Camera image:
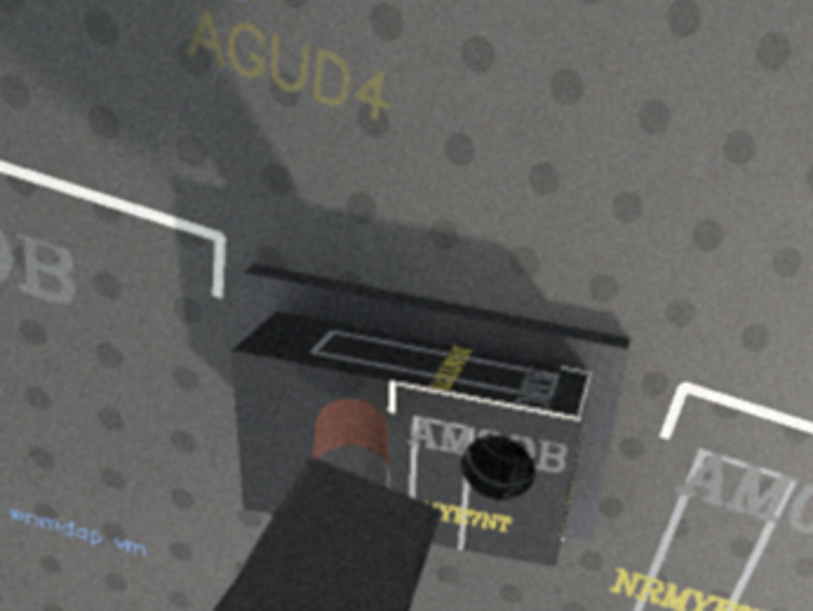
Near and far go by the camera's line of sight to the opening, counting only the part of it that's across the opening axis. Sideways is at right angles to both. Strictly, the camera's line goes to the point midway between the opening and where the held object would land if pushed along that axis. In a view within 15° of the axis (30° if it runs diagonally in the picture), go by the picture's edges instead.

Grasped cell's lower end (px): (351, 427)
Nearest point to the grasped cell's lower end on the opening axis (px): (488, 492)
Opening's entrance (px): (498, 468)
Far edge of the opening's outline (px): (481, 495)
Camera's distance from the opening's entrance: 15.1 cm
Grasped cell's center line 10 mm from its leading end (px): (351, 465)
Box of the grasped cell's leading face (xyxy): [316, 398, 385, 454]
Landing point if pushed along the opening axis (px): (367, 405)
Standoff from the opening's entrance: 7.8 mm
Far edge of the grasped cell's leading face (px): (340, 452)
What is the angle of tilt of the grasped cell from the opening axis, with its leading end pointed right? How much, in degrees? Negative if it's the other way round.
-18
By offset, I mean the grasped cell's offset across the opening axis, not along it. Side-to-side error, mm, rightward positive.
-22.9 mm
